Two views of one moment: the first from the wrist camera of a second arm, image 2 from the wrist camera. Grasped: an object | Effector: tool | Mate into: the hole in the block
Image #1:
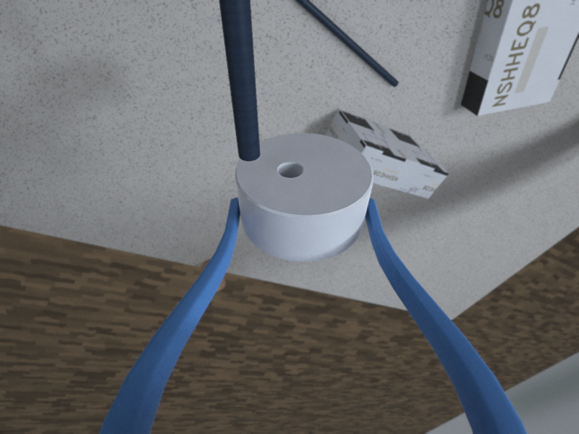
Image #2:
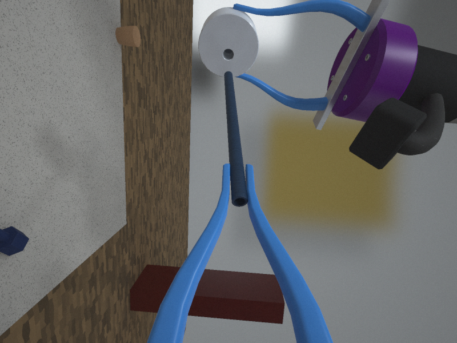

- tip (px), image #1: (249, 154)
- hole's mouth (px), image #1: (290, 169)
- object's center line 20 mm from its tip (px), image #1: (243, 94)
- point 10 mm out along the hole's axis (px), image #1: (290, 144)
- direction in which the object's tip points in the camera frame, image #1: [-0.01, 0.67, 0.74]
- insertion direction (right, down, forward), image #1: [0.00, 0.71, 0.71]
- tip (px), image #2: (228, 75)
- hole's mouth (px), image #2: (228, 54)
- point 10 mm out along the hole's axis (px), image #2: (228, 59)
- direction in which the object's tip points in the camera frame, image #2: [-0.04, -0.67, 0.74]
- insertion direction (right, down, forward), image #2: [0.02, -0.68, 0.74]
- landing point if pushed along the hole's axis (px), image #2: (228, 71)
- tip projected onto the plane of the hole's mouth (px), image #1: (251, 174)

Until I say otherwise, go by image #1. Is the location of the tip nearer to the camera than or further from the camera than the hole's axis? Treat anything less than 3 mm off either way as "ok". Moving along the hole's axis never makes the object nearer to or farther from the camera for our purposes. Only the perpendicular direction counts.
ok

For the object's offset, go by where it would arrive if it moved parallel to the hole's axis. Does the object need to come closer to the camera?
No.

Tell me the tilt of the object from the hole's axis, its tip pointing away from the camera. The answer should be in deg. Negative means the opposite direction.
3

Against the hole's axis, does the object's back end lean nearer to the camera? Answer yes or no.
yes

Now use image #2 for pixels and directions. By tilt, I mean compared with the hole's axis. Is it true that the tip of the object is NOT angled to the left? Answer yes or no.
no

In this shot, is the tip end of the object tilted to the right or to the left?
It's tilted to the left.

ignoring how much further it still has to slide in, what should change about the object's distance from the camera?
make it closer

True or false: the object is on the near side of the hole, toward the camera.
False
